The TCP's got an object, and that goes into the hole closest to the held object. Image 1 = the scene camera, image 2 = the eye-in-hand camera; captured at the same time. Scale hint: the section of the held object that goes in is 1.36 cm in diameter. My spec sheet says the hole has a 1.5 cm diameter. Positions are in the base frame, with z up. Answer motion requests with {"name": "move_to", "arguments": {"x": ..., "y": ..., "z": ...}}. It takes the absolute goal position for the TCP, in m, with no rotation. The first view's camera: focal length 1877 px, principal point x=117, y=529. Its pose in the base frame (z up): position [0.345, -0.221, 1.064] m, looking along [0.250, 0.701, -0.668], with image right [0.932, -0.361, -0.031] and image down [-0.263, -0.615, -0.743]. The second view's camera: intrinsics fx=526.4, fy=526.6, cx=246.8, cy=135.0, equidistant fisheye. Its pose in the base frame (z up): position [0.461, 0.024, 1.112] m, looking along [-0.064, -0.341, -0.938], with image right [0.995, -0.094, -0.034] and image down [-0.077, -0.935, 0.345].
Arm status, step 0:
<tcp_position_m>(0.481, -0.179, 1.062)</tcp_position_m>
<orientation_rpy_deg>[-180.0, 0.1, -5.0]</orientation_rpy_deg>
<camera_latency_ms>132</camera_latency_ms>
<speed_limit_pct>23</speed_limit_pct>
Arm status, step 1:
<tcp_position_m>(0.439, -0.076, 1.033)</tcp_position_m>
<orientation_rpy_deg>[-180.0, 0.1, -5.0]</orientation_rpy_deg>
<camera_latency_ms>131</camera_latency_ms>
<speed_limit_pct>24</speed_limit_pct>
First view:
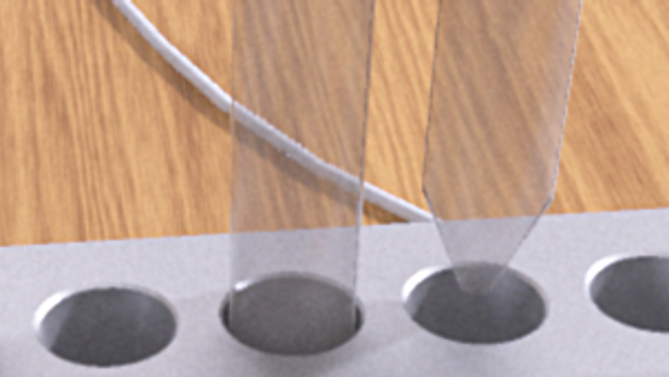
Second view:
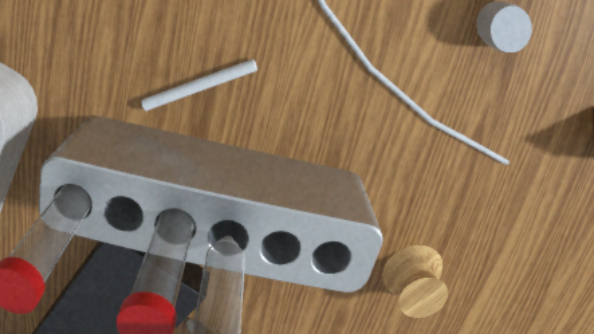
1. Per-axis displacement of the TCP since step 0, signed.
(-0.042, 0.103, -0.029)

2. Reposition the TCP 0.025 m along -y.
{"name": "move_to", "arguments": {"x": 0.439, "y": -0.101, "z": 1.033}}
